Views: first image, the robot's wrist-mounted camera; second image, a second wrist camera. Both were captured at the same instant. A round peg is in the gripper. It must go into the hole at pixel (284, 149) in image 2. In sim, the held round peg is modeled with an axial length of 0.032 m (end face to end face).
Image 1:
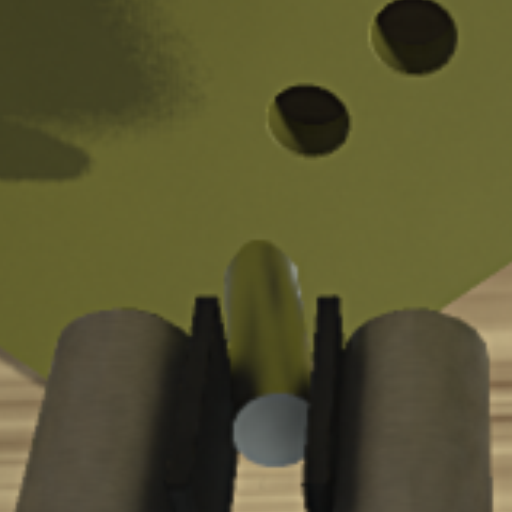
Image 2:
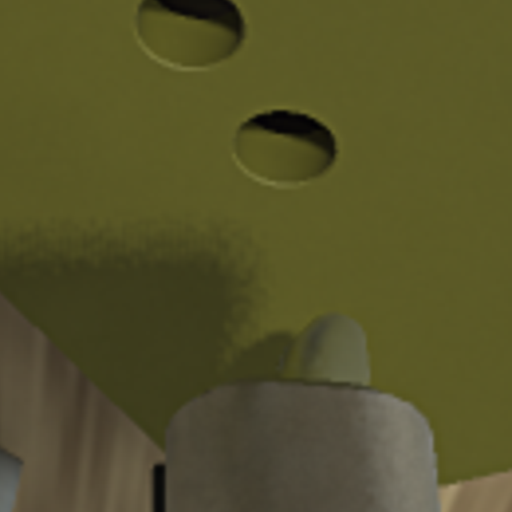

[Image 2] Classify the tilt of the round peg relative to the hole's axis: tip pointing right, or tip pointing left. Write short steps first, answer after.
Tip at (336, 336)
10 mm back along its center line: (309, 414)
If it were straight, that would be at (329, 434)
The difference has a component of 21.9 px left
At about 12.76 px/mm, that's 21.9 / 12.76 = 1.7 mm
Its back end leans asin(1.7 / 10) = 10° that way, so its tip points right
Answer: Right
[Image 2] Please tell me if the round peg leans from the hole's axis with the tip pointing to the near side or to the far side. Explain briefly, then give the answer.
If it were straight, the round peg would be seen about 51° from end-on
It's seen about 41° from end-on
Its back end leans 51 - 41 = 10° to the near side, so its tip points to the far side
Answer: Far side
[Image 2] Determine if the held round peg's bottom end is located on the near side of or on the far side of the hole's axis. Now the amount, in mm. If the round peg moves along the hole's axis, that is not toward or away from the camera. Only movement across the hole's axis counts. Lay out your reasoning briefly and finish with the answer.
Image 2: tip at (336, 336), hole at (284, 149)
Image 1: tip at (259, 261), hole at (307, 121)
Let g be the gap along the axis, d the offset away from image 2's camera, and s the offset to the right in image 2
s ≈ 5.9 mm
In image 2 it looks 14.8 mm out along the axis: 0.71 g + 0.71 d - 0.02 s = 14.8
In image 1 it looks -2.9 mm across the axis (right is positive): -0.95 d + 0.33 s = -2.9
Solving: g = 15.9 mm, d = 5.1 mm
Answer: Far side, 5.1 mm
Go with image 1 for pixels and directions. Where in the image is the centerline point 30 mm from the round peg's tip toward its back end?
(275, 416)
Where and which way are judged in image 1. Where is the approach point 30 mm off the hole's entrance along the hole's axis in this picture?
(282, 296)
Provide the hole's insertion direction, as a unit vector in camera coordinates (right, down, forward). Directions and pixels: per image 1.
[0.00, -0.68, 0.73]
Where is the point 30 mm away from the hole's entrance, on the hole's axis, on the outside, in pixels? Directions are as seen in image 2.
(252, 429)
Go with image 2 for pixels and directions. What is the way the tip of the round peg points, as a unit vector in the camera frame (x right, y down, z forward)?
[0.31, -0.62, 0.72]
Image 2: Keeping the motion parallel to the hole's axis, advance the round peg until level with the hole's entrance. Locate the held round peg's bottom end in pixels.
(347, 196)
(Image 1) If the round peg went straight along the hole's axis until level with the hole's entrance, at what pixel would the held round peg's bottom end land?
(274, 172)
